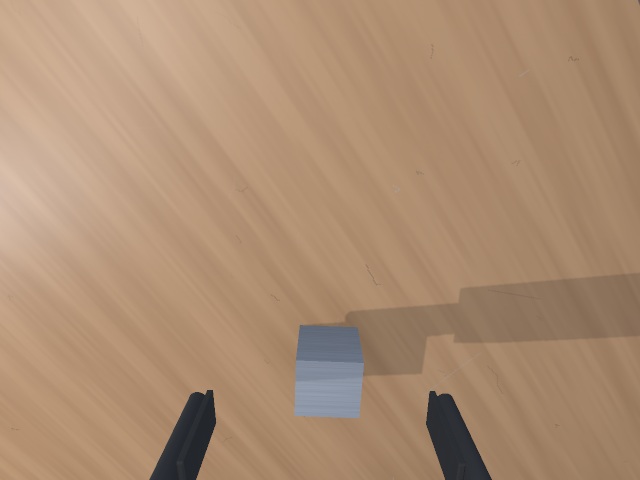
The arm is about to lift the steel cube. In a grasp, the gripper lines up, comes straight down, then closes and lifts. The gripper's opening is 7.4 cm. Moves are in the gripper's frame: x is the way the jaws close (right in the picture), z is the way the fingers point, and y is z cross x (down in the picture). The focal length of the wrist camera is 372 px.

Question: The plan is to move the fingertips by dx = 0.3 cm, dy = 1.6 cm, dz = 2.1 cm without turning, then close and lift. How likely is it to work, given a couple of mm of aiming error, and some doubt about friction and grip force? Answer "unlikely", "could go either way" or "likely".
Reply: could go either way

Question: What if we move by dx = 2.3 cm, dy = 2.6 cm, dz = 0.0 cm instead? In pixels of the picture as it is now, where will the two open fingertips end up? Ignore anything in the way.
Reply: (283, 463) and (484, 464)
